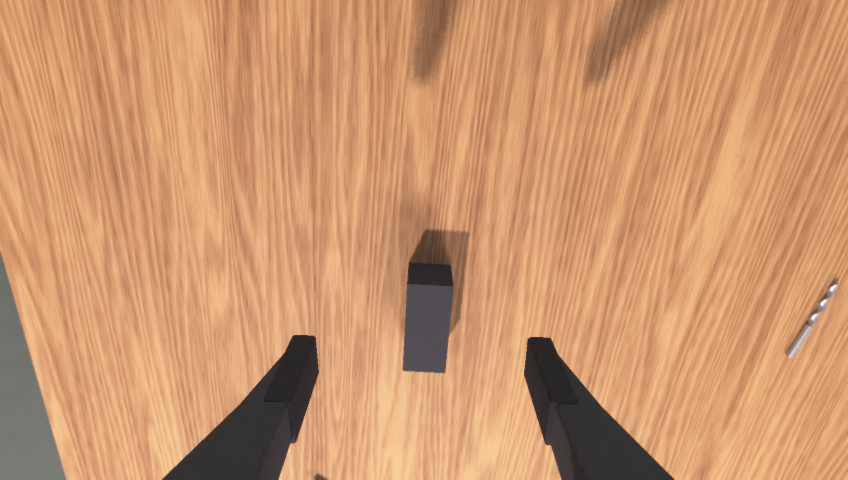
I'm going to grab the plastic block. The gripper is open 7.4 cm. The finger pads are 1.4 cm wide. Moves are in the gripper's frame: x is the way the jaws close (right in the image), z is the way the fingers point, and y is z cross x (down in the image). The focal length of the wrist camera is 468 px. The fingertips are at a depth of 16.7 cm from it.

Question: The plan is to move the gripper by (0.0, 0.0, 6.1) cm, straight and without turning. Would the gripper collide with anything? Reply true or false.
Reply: false

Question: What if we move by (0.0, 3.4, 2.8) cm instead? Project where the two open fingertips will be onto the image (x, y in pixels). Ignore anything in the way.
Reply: (337, 382) and (505, 383)

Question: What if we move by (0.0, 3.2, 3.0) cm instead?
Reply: (337, 375) and (505, 376)

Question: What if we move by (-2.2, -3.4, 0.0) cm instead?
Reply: (241, 267) and (466, 269)

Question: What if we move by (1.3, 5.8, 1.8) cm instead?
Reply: (365, 440) and (534, 442)

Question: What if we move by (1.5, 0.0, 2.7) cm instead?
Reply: (369, 315) and (549, 317)

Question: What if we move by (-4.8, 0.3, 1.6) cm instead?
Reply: (205, 335) and (394, 337)

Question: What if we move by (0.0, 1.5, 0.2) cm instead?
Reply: (321, 385) and (520, 387)

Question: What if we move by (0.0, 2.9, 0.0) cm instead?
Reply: (324, 419) and (519, 420)
